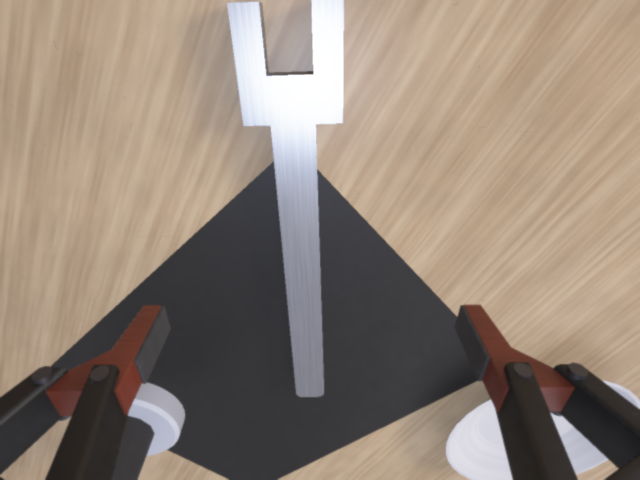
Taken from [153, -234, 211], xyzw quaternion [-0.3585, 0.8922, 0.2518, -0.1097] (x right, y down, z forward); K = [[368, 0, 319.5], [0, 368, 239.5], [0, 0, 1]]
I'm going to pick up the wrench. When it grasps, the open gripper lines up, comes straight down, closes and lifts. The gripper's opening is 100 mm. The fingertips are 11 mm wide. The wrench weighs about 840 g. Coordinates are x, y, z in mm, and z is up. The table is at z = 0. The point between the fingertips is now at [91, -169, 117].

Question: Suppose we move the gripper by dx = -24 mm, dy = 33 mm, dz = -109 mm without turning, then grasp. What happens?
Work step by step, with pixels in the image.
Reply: Open fingertips: [228, 244] and [381, 244]
Their height above the table: 8 mm
Way in: clear.
The fingers overlap it by 6 mm from their tips.
Width at the pads: 23 mm
Once gripped, the pads press on it head-on.
Weight: about 840 g
Center of mass: [301, 238], 4 mm horizontally from the middle of where it's gripped
The pads can hold that.
Answer: It's held firmly, and lifts cleanly.

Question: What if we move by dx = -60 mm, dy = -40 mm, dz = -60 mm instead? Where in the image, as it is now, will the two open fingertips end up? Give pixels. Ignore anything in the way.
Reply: [355, 251] and [552, 251]

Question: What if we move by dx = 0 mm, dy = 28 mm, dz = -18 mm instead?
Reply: [145, 323] and [386, 322]

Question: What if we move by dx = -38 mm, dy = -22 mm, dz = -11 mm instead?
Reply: [295, 316] and [551, 315]

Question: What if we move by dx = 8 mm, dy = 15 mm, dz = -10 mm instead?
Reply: [135, 309] and [402, 308]
